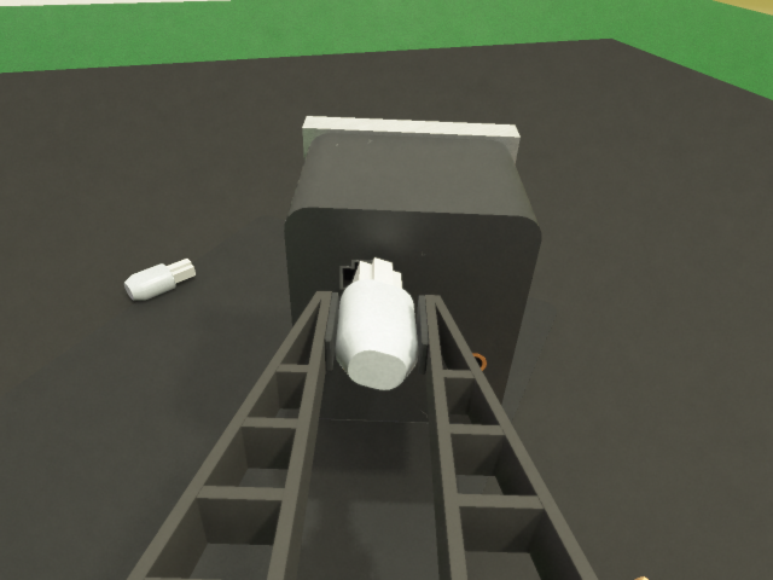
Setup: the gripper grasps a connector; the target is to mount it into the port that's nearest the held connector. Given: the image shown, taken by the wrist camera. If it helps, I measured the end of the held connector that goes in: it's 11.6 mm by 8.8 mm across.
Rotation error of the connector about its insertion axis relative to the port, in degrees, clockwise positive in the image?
+17
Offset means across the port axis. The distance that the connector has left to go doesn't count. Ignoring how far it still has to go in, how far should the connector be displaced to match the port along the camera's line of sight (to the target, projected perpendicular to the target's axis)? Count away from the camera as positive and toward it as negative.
+4.9 mm
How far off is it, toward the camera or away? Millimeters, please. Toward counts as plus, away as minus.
+4.9 mm
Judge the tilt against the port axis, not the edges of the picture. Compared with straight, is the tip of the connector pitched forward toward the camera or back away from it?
The tip is pitched back away from the camera.
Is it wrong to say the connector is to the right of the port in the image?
No
